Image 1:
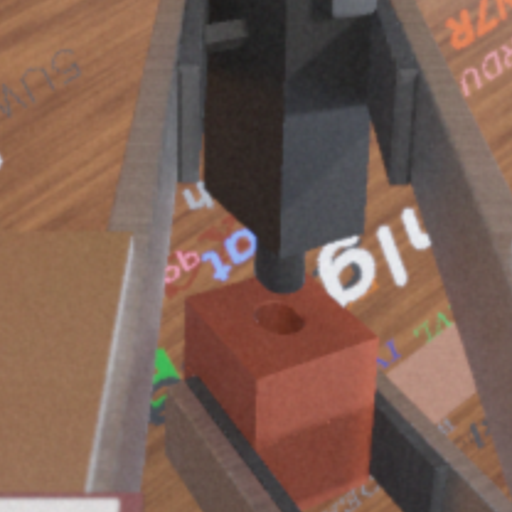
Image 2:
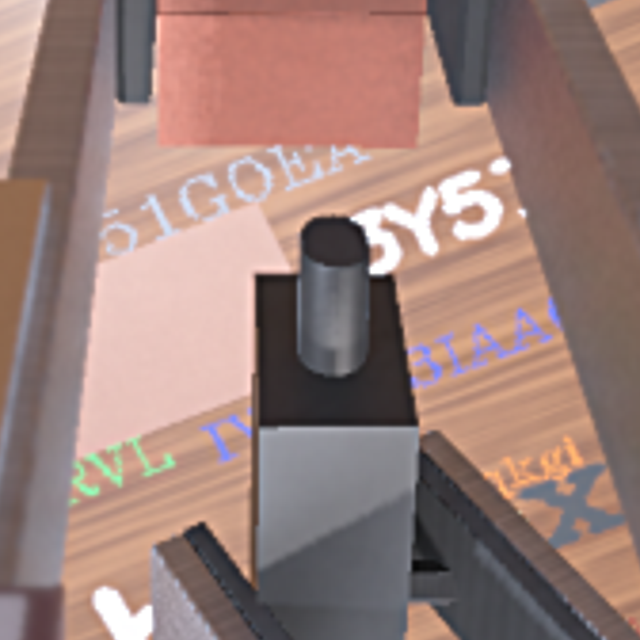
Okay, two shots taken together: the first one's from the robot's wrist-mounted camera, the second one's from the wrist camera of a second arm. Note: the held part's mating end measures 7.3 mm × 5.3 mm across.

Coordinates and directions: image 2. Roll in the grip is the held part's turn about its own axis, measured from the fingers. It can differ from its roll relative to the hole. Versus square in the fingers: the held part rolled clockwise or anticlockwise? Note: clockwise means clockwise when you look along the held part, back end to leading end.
anticlockwise
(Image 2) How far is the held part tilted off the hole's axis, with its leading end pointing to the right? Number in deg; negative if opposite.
0
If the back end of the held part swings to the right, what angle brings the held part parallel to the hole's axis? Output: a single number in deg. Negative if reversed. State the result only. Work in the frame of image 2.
0
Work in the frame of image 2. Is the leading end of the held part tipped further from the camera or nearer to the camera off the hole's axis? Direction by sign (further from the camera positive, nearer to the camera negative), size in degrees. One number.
0
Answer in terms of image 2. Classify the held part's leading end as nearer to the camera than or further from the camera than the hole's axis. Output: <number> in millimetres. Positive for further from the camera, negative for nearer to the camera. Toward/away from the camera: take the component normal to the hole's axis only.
-5.9
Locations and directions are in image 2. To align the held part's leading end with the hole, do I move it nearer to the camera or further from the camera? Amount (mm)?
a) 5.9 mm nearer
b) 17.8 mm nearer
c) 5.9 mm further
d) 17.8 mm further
c
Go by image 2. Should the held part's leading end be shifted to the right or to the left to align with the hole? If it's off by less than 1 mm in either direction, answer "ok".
left
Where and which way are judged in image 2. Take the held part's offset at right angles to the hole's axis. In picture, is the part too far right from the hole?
Yes
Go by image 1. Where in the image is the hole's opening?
[278, 316]
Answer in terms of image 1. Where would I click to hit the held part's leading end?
[279, 279]
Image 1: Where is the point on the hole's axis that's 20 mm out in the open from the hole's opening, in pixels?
[283, 183]
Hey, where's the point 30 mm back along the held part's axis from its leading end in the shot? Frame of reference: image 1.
[285, 54]
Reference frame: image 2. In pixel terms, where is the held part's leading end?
[335, 240]
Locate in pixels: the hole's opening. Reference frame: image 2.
[282, 76]
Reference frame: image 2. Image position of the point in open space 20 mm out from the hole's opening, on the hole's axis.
[275, 294]
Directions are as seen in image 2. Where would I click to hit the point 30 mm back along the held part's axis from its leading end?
[323, 548]
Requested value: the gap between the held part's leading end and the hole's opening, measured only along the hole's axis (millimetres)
10.5 mm
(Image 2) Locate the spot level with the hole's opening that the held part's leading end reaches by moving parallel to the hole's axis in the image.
[340, 118]
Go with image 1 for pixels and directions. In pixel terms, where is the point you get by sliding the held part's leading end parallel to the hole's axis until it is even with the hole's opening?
[276, 350]
